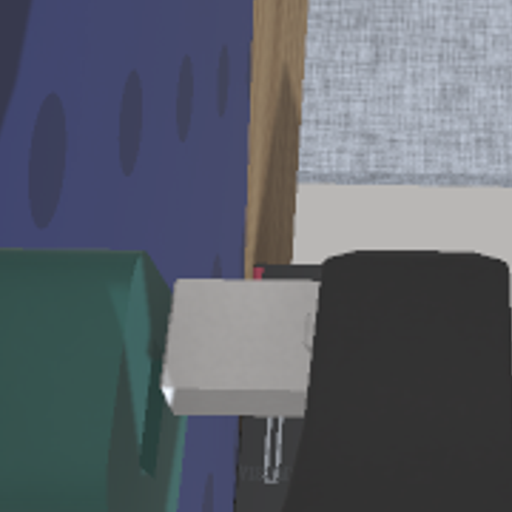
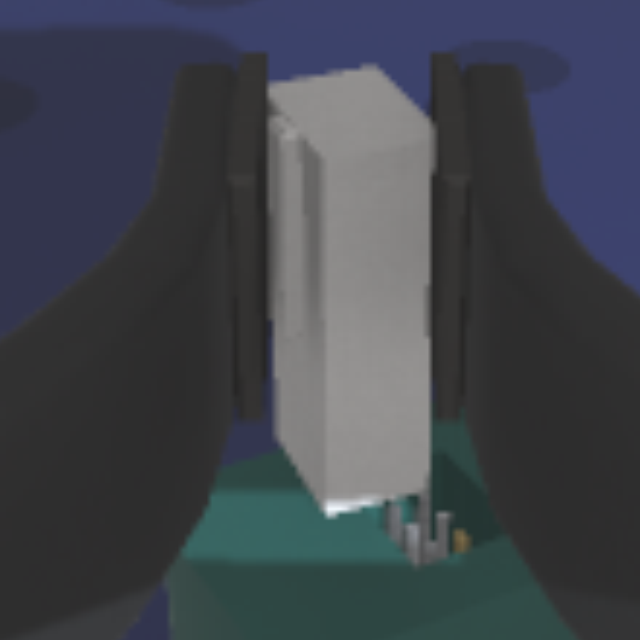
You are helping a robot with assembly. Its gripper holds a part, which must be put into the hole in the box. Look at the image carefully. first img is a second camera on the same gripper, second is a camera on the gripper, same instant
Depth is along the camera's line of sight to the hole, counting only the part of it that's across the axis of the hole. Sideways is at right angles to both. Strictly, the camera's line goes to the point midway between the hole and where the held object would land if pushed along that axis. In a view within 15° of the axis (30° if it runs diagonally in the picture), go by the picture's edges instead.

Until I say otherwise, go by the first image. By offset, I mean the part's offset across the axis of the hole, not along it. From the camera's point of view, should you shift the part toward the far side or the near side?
The far side
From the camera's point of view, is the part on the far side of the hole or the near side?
The near side
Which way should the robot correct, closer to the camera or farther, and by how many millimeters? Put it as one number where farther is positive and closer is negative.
+3 mm
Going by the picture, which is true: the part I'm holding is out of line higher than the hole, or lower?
higher
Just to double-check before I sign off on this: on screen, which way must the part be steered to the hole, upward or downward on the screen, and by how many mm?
Downward, 5 mm
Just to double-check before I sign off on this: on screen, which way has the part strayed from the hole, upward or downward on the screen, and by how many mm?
Upward, 5 mm
